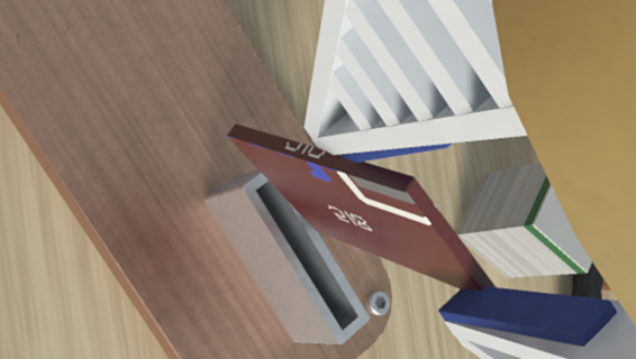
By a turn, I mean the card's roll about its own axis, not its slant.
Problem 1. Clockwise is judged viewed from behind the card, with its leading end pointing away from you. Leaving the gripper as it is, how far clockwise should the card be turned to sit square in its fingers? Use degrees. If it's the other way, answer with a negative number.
16
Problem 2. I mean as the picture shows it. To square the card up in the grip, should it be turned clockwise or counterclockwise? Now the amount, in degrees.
16° clockwise
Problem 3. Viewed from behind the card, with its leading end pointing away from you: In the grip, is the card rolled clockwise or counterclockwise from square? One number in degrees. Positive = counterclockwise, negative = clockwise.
16
